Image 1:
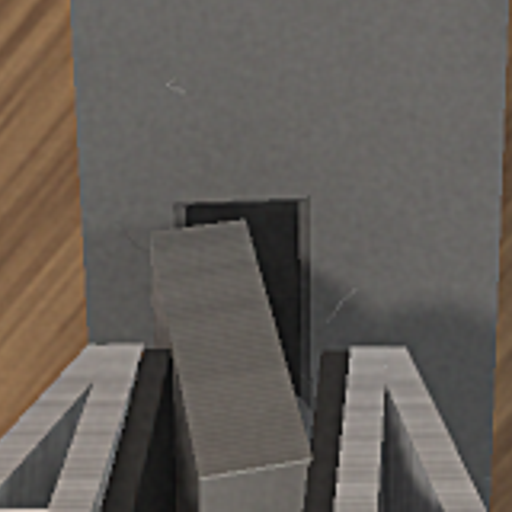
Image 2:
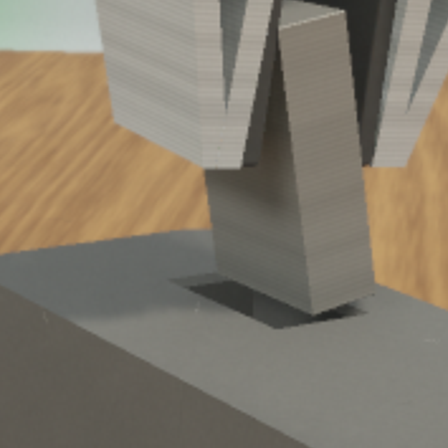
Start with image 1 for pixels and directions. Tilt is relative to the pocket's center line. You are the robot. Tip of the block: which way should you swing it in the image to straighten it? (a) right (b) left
a
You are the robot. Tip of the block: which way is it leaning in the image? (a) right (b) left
b
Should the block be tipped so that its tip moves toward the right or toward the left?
Its tip should move toward the right.
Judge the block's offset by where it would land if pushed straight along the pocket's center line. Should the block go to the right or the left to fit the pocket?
It should go to the right.
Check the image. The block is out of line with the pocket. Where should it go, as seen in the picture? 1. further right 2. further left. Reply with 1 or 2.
1
